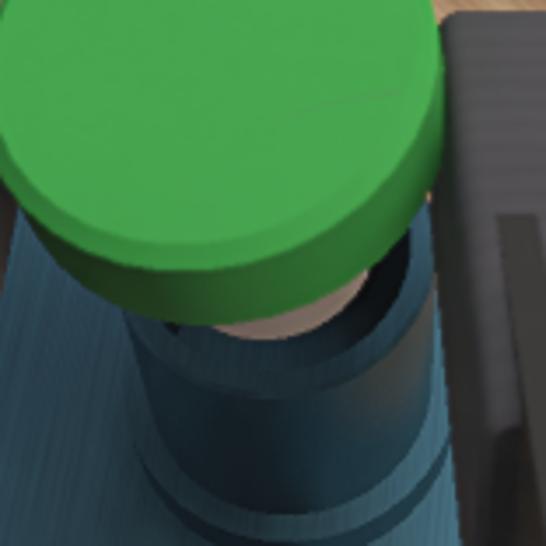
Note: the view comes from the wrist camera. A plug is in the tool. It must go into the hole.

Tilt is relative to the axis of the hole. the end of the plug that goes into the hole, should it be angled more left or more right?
left

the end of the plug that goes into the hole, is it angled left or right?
right

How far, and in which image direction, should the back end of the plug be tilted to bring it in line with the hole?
6° to the right

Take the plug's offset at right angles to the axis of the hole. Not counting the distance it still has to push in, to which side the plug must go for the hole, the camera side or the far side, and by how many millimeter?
To the far side, 3 mm.

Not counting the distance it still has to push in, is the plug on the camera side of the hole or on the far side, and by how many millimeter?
On the camera side, 3 mm.
